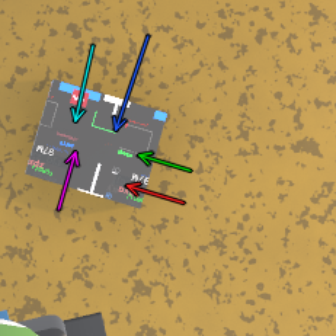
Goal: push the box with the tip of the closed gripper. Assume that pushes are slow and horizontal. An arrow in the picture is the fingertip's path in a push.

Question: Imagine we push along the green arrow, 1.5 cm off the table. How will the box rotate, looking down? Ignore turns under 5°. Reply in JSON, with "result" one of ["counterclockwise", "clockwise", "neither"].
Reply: {"result": "neither"}
